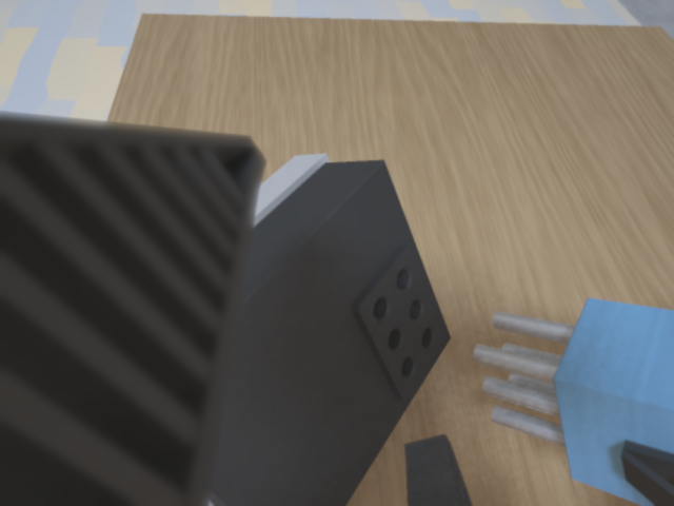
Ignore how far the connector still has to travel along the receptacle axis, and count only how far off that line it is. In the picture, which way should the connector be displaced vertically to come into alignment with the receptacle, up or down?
Up

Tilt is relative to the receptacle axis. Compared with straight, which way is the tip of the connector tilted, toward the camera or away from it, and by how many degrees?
Toward the camera, 2°

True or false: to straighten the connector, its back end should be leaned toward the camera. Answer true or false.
true

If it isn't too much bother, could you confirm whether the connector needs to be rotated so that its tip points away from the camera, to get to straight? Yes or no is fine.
Yes

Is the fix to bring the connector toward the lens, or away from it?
Toward the lens, 9 mm.

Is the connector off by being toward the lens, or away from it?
Away from the lens, 9 mm.

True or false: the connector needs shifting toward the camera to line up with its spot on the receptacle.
True
